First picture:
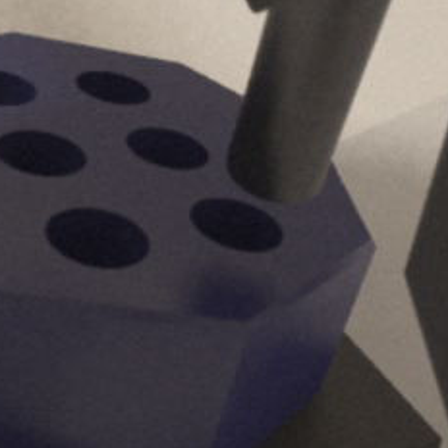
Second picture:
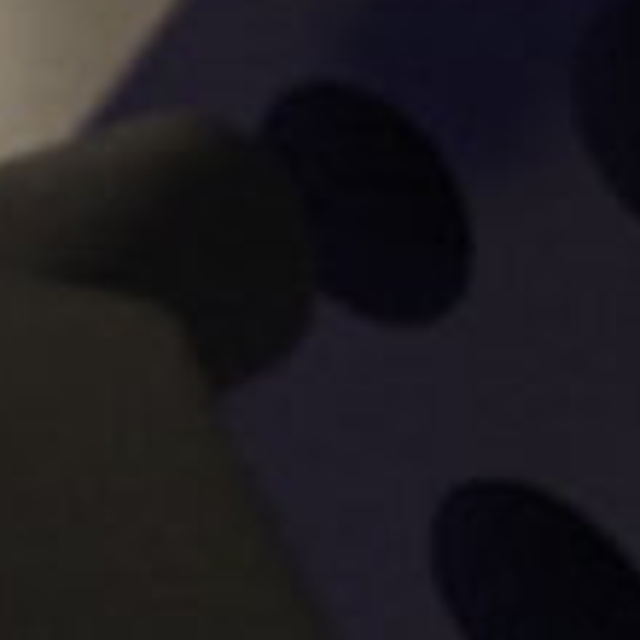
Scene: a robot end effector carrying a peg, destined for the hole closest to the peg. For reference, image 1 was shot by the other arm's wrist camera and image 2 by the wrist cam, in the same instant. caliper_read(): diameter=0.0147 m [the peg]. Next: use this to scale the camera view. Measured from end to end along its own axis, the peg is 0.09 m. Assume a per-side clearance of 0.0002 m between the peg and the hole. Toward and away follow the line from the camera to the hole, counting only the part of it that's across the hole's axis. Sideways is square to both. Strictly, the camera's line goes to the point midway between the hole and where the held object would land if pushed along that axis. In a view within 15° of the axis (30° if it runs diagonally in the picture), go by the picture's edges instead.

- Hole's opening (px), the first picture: [236, 223]
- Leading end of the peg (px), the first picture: [274, 169]
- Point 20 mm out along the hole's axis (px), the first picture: [272, 110]
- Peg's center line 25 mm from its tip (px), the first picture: [320, 29]
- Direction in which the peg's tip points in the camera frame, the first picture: [-0.18, 0.77, 0.61]
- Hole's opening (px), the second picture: [358, 203]
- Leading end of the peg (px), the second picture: [201, 245]
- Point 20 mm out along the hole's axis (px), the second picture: [141, 361]
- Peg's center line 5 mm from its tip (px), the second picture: [147, 265]
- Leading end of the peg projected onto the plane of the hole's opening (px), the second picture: [318, 164]
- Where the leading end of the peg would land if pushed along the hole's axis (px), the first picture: [253, 233]
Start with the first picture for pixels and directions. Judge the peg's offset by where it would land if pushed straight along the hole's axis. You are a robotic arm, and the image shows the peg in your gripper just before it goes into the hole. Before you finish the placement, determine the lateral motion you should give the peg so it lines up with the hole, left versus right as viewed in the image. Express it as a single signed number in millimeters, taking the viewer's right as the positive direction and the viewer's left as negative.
-2.9 mm
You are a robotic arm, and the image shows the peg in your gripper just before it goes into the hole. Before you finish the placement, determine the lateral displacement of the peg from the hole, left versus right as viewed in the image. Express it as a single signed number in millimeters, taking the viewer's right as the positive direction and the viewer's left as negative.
+2.9 mm
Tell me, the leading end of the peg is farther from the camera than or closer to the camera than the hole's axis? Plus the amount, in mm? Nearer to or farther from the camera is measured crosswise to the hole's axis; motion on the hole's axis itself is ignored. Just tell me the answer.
Closer, 1.0 mm
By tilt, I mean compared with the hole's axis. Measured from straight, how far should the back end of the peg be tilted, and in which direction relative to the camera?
13°, away from the camera
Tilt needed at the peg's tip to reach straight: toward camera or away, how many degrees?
Toward, 13°
